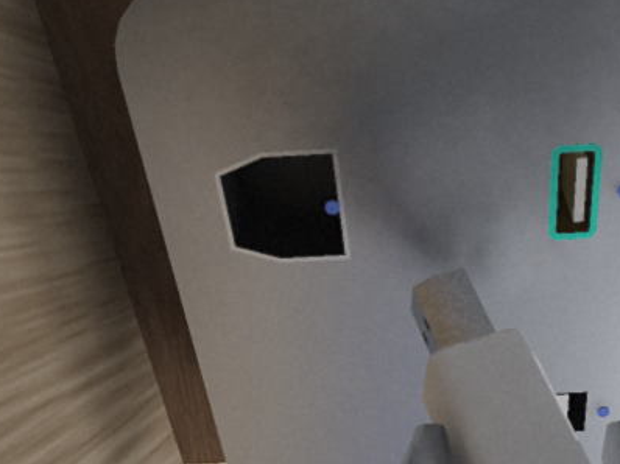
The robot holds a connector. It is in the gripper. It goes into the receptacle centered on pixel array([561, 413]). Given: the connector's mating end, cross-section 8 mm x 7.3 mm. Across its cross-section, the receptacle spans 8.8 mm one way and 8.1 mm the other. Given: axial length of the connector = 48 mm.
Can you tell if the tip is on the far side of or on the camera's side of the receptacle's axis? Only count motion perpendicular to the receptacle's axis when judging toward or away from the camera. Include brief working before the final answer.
Tip at (435, 290), receptacle at (561, 413)
Gap along the axis ≈ 6.8 mm
Pushed straight in, it lands at (434, 264)
Its miss has a component of 165.1 px towards the camera
Scale that way ≈ 5.11 px/mm
Offset = 165.1 / 5.11 = 32.3 mm
Answer: Camera's side

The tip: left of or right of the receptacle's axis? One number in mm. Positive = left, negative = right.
15.8

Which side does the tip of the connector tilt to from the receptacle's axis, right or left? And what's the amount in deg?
Left, 16°

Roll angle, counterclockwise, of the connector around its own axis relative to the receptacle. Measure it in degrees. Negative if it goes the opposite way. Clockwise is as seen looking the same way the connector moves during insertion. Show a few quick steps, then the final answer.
Across its tip, its midline runs from (410, 297) to (460, 283)
Matched to the receptacle, that would run from (410, 297) to (460, 282)
So it's rolled about 2° clockwise
Answer: -2

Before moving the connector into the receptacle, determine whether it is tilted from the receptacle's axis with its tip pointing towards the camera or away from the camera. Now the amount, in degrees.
Towards, 27°
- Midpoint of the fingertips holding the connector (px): (525, 443)
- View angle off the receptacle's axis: 43°
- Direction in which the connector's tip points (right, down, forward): [-0.36, -0.80, 0.49]
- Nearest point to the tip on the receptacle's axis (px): (568, 442)
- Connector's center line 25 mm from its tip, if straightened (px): (441, 413)
